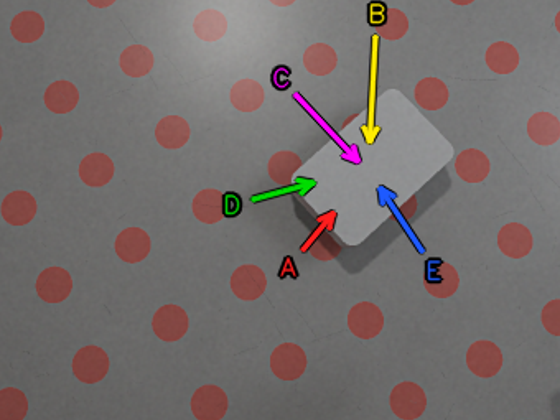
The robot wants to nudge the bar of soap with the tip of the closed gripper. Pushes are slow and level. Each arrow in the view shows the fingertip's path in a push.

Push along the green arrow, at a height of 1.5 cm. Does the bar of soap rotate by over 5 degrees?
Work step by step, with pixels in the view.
The push goes from (253, 199) to (312, 183).
In the view, it goes mostly right.
The center of mass is at (369, 169).
The push's line passes through the center of mass.
Pushing right, through the center of mass, slides it with almost no turn.
Answer: No
